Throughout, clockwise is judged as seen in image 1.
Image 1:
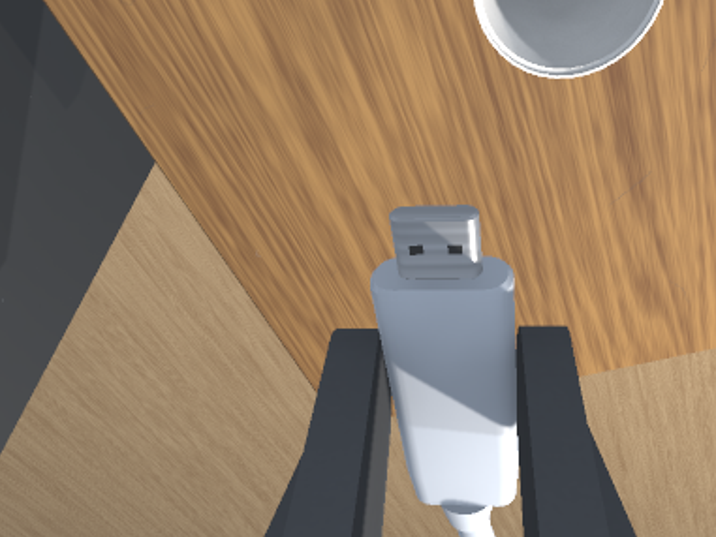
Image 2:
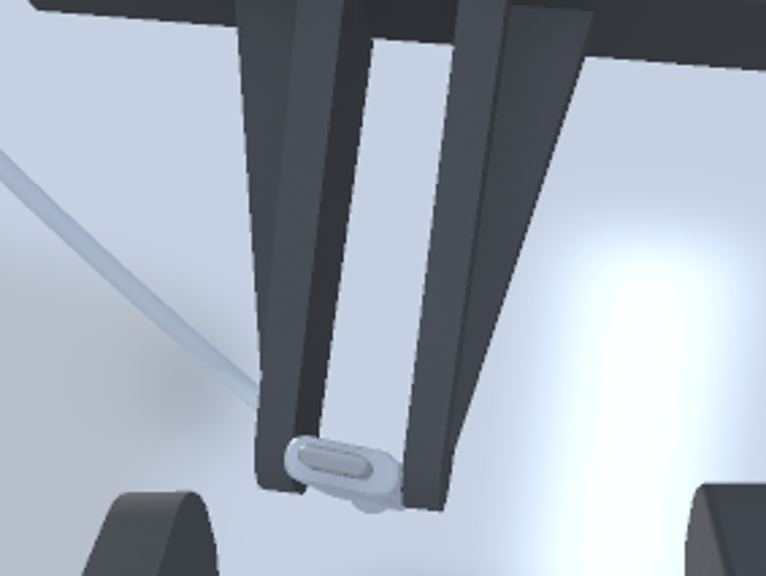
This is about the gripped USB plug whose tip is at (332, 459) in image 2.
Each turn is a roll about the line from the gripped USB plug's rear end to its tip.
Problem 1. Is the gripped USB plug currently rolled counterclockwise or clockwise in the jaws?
clockwise
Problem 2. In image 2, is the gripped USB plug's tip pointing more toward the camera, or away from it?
toward
